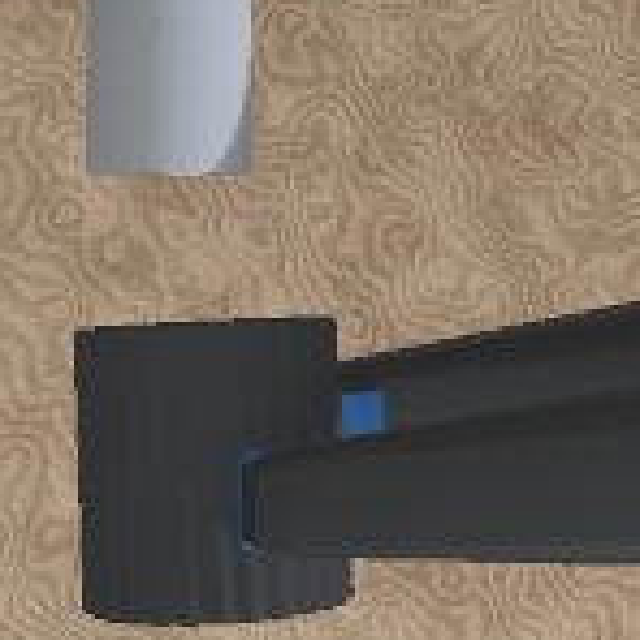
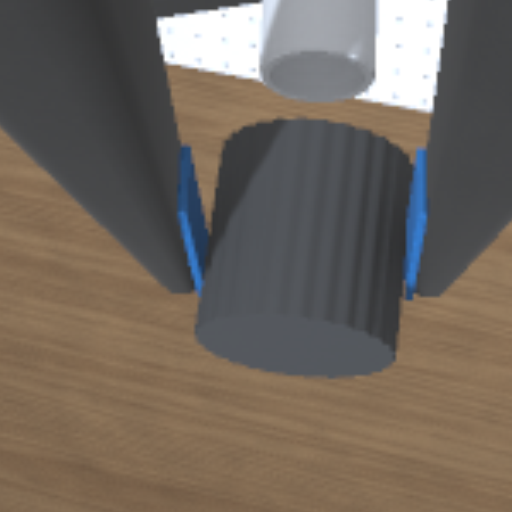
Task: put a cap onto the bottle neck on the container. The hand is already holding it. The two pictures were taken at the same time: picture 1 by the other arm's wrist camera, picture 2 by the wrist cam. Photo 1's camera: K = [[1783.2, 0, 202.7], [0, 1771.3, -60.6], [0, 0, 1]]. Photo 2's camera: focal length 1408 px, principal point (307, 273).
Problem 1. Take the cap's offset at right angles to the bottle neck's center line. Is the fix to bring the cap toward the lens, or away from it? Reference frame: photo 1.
Toward the lens, 1.6 mm.
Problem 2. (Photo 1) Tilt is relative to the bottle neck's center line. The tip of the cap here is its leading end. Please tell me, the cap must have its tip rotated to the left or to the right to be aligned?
To the right.
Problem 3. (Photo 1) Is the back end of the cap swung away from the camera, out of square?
No
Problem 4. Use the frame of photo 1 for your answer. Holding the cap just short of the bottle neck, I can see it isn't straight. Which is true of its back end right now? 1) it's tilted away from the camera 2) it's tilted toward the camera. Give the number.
2
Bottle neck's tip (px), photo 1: (169, 174)
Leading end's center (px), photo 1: (204, 322)
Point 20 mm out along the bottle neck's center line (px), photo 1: (168, 437)
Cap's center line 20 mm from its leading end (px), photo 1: (218, 591)
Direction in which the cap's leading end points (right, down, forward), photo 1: [-0.05, -0.98, 0.19]
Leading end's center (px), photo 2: (317, 162)
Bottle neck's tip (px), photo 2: (317, 77)
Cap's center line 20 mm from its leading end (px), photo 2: (295, 342)
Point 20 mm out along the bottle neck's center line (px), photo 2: (311, 248)
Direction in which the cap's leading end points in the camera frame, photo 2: [0.11, -0.93, 0.34]
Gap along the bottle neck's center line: 11.5 mm
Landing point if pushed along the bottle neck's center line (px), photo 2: (321, 64)
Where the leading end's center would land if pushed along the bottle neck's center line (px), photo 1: (204, 174)
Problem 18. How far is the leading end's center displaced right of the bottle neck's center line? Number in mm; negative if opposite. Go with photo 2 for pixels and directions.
+0.4
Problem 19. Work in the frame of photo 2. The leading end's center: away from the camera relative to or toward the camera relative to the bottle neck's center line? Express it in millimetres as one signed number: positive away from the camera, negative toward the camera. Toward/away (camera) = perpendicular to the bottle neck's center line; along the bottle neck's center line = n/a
-3.1
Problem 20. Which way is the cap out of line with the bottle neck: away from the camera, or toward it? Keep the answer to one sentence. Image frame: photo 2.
It is out of line toward the camera.
